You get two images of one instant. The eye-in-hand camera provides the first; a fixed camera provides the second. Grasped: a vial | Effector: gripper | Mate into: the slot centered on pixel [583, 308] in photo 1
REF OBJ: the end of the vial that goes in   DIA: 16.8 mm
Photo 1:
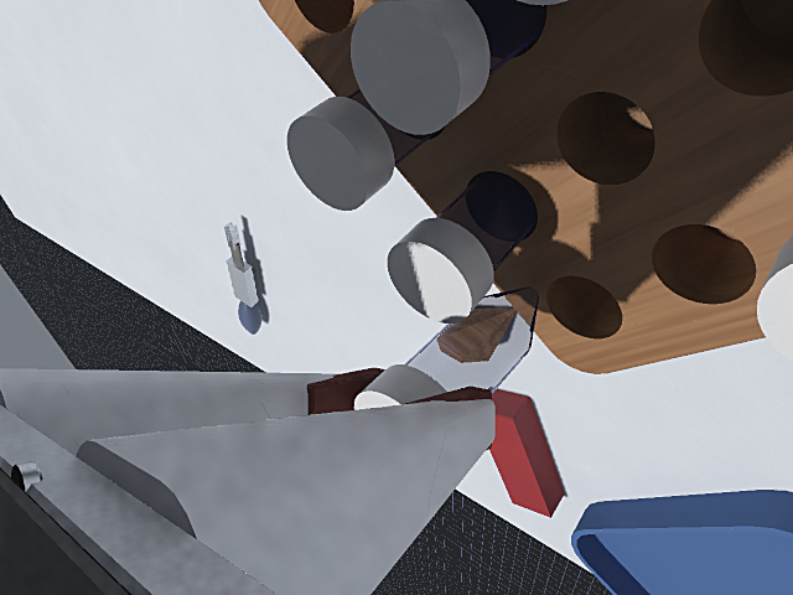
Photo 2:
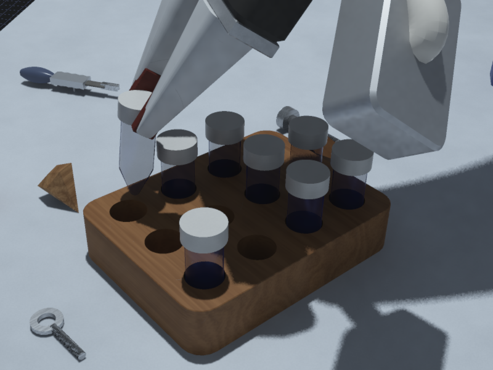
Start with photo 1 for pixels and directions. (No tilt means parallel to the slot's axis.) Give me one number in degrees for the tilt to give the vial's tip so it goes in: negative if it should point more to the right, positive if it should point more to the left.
+4.1°

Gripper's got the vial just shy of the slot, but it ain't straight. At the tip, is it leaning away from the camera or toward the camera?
Away

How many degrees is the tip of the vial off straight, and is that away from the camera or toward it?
5.1°, away from the camera

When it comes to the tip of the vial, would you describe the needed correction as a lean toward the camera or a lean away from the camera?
Toward

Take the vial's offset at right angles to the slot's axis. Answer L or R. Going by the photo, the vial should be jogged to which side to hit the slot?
R

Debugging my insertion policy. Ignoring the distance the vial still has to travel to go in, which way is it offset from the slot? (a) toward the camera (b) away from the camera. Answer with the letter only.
b

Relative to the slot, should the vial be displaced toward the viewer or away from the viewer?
Toward the viewer
